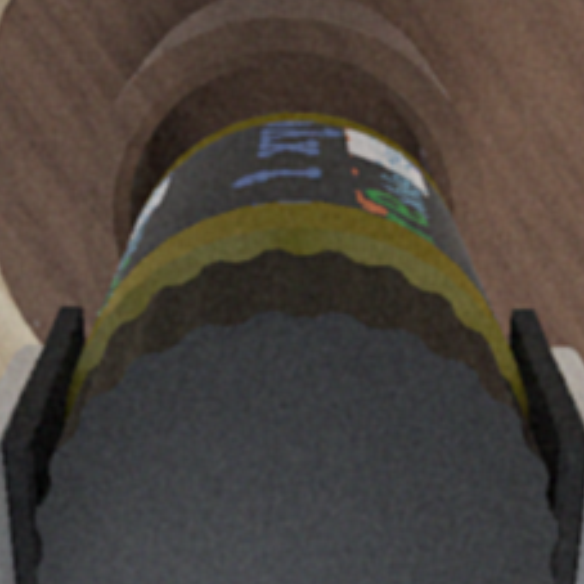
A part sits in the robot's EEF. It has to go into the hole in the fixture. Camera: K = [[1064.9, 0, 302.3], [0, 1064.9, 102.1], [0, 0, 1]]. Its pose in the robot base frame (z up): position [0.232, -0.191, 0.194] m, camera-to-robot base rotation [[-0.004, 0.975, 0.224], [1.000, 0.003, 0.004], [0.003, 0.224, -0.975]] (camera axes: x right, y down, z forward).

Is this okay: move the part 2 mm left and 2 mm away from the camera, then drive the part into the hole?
No. That move goes the wrong way. Shift the part 2 mm left and 2 mm towards the camera. Then guide it straight in.

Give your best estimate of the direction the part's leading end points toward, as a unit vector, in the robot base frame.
[0.00, 0.00, -1.00]

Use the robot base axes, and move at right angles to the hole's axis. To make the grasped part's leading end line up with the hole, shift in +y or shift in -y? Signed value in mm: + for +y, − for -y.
-2

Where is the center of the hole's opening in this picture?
[283, 218]

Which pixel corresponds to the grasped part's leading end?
[296, 265]

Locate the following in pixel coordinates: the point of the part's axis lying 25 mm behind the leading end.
[296, 357]

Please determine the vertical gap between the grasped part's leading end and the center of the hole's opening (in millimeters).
11

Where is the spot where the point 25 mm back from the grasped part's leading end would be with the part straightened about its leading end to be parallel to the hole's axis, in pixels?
[295, 357]

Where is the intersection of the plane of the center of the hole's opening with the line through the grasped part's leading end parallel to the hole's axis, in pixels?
[296, 235]

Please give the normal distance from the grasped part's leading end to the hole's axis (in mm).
3
